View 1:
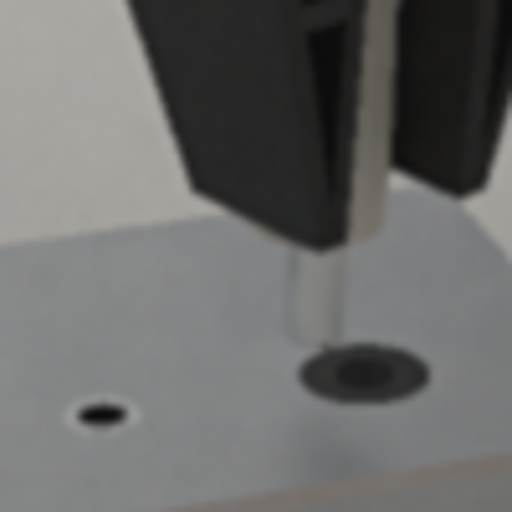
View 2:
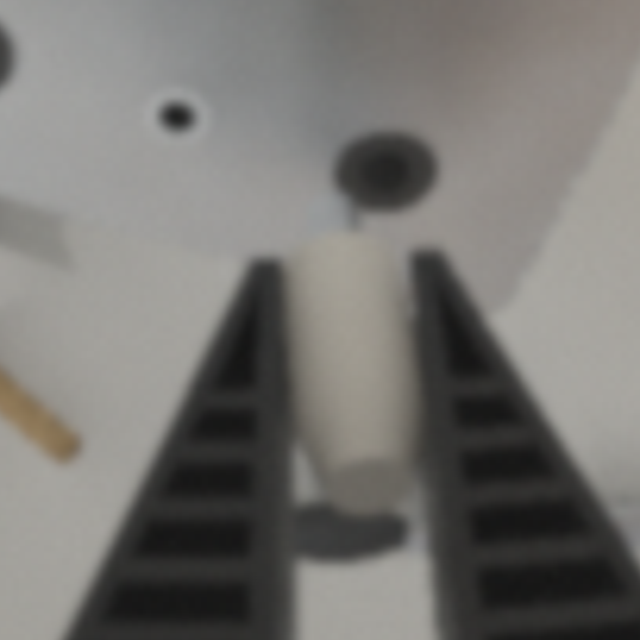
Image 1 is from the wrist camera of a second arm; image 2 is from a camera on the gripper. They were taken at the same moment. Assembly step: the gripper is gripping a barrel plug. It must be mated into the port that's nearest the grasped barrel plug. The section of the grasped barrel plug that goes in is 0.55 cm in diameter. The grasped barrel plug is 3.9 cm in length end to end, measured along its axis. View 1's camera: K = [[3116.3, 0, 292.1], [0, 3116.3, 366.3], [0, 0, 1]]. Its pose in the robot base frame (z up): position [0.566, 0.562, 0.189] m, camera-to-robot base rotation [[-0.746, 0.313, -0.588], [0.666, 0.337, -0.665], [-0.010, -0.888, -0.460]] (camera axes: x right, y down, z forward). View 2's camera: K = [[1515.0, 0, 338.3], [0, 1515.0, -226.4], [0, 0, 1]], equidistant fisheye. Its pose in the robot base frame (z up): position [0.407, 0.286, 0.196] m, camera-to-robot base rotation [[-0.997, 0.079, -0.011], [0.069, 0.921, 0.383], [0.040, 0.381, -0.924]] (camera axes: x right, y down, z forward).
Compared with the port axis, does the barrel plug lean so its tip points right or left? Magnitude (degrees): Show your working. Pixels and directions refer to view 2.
Tip at [331, 208]
30 mm back along its center line: [359, 412]
If it were straight, that would be at [344, 413]
The difference has a component of 15.6 px right
At about 11.24 px/mm, that's 15.6 / 11.24 = 1.4 mm
Its tail end leans asin(1.4 / 30) = 3° that way, so its tip points left
So: left, 3 degrees
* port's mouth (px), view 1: [364, 374]
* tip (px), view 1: [311, 339]
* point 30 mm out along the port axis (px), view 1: [364, 49]
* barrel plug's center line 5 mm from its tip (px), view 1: [313, 285]
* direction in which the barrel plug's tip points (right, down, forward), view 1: [-0.03, 0.90, 0.43]
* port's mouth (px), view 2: [385, 173]
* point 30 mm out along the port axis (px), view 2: [407, 367]
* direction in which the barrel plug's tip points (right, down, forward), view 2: [-0.09, -0.38, 0.92]
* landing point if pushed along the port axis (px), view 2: [330, 177]
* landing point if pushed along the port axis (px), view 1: [312, 396]
